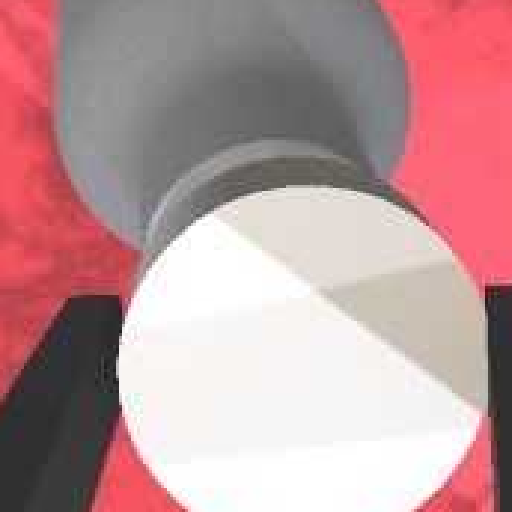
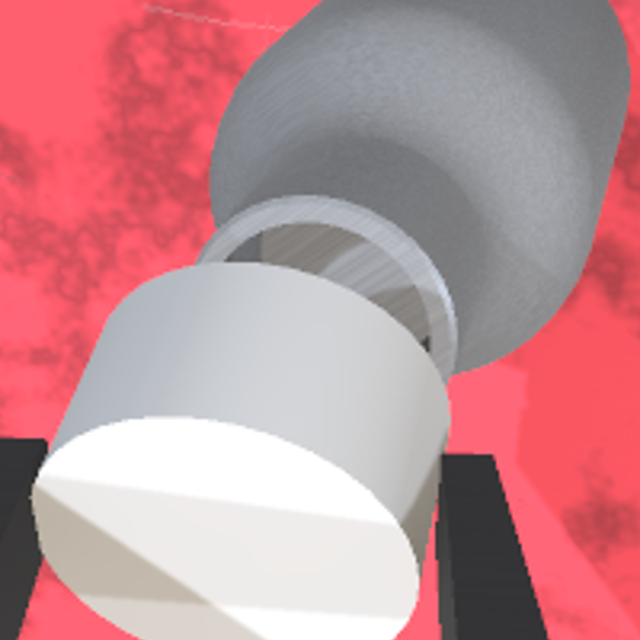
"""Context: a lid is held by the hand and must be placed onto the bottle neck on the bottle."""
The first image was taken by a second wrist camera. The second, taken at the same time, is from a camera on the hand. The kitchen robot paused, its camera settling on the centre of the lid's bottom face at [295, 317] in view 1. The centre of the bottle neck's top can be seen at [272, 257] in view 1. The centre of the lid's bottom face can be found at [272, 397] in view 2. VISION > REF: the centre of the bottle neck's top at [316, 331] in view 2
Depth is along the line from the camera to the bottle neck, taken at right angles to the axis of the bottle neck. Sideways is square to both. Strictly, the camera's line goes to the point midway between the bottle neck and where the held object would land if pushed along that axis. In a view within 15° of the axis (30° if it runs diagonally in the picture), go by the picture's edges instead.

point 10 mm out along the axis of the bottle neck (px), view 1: [284, 304]
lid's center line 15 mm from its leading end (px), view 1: [305, 358]
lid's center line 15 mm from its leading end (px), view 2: [232, 522]
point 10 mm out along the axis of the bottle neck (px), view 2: [289, 374]
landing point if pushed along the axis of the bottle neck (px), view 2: [310, 336]
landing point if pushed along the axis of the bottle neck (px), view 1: [278, 251]
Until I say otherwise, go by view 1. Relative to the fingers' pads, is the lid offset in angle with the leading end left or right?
left
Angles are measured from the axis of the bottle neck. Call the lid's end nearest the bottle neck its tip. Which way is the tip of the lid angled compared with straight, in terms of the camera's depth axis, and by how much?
Away from the camera, 18°
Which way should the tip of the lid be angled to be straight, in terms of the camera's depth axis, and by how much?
Toward the camera, 18°
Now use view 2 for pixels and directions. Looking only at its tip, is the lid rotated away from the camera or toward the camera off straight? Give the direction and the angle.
Toward the camera, 15°
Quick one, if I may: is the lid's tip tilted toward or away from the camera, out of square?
Toward
